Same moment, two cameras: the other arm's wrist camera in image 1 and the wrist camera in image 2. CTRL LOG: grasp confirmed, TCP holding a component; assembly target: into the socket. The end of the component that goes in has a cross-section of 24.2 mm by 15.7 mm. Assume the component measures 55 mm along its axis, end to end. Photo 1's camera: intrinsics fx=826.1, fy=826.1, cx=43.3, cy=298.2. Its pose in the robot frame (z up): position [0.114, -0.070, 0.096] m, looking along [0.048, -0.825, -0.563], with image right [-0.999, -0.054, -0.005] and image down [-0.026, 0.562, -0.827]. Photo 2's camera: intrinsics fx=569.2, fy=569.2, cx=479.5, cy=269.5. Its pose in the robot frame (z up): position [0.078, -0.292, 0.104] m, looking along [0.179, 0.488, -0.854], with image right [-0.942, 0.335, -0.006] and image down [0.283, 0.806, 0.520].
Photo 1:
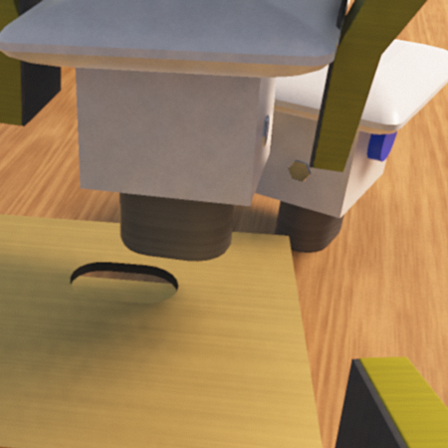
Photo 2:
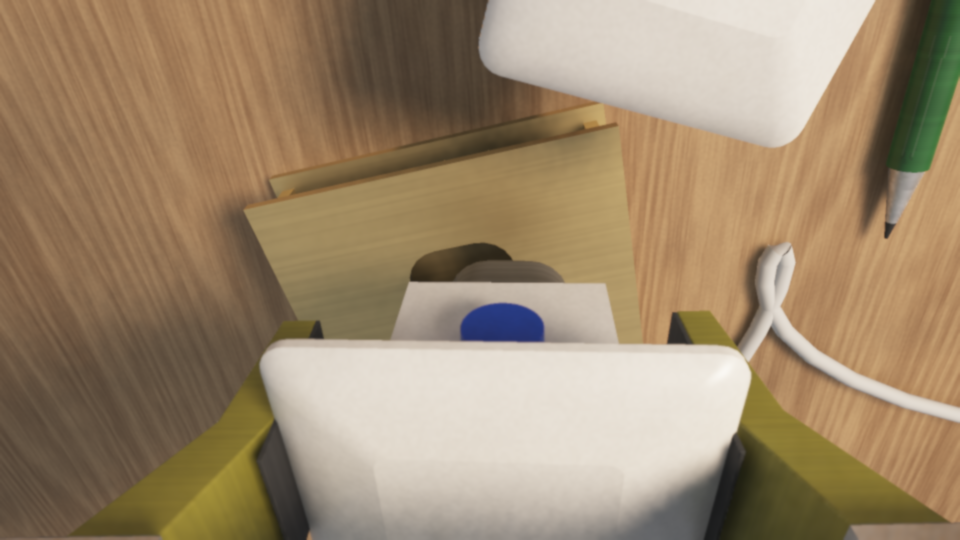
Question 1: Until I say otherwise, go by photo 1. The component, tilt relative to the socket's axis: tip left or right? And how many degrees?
right, 3°
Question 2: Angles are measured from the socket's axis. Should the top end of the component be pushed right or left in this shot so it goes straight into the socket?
Right.
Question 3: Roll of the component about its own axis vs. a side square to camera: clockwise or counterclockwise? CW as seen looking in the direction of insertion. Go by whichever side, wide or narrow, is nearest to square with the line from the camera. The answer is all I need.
clockwise
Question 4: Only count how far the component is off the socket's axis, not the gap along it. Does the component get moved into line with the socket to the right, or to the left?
left
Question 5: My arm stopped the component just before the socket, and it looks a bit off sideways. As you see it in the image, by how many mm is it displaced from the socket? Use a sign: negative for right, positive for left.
-11 mm
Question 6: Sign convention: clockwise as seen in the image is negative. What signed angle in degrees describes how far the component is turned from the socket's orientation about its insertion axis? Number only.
-11
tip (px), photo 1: (175, 241)
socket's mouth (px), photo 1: (123, 281)
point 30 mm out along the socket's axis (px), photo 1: (131, 160)
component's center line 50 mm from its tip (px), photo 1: (181, 6)
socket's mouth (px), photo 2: (462, 277)
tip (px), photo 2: (508, 291)
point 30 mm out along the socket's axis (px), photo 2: (457, 363)
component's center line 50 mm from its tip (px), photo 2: (499, 495)
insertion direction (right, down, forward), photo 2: [0.01, -0.52, 0.85]
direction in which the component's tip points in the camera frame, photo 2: [0.07, -0.52, 0.85]
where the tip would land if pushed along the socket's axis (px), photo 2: (507, 264)
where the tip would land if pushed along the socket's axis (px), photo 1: (171, 283)
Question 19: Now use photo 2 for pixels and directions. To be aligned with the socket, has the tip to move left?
yes
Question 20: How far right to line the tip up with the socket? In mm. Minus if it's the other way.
-10
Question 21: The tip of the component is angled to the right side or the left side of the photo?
It is angled to the right side.
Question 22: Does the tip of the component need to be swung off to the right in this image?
No.
